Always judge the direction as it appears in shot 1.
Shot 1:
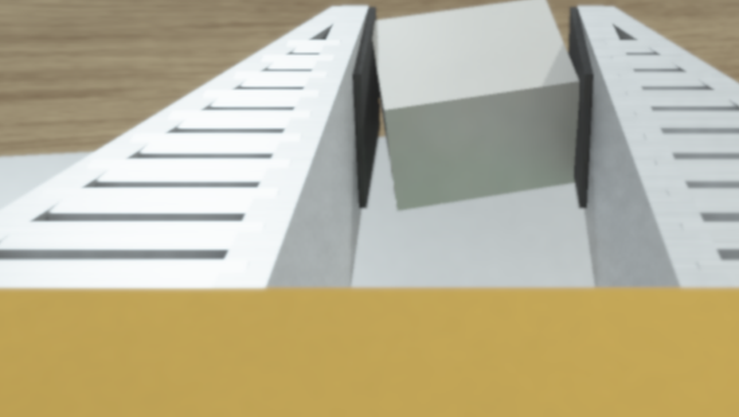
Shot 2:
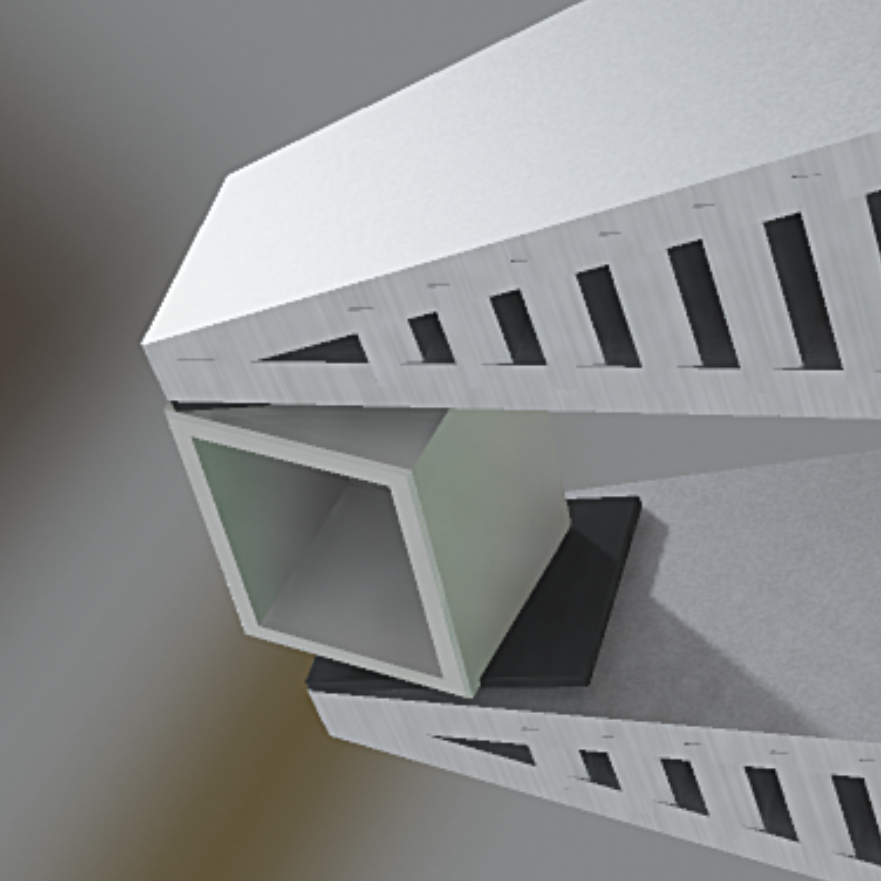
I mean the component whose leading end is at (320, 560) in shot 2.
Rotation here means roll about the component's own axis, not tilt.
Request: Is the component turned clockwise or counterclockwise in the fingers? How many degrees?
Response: 9.7 degrees counterclockwise
